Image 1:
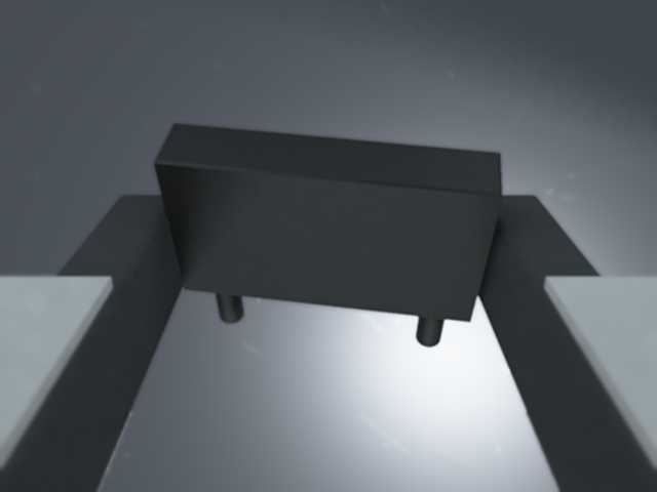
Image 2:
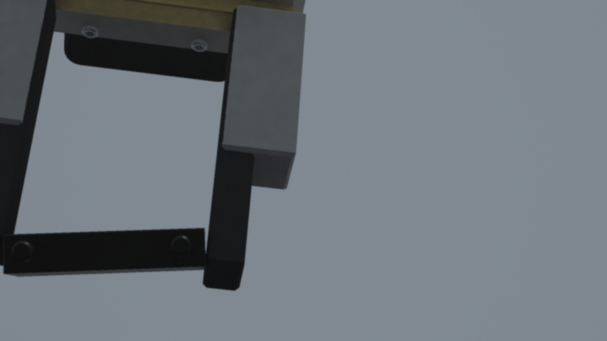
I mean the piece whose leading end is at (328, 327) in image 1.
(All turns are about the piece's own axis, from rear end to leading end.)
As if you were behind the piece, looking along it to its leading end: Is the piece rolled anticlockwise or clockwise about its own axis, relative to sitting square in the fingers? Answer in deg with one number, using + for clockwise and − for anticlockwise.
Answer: 8
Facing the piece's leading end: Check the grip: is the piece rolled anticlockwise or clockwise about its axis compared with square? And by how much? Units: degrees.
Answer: 8° anticlockwise
